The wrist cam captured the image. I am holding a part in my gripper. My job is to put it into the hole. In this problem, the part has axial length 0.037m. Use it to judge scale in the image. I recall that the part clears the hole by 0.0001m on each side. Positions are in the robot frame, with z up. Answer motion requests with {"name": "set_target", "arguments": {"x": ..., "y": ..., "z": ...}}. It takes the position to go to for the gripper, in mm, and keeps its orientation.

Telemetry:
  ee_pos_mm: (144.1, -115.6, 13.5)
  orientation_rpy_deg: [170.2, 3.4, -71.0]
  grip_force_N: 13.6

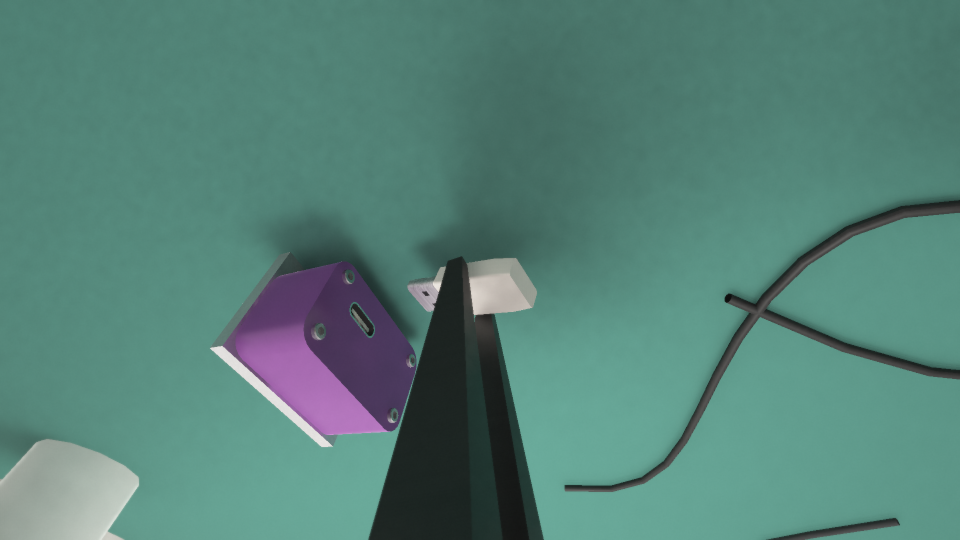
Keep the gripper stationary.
{"name": "set_target", "arguments": {"x": 144.1, "y": -115.6, "z": 13.5}}
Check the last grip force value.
13.6 N
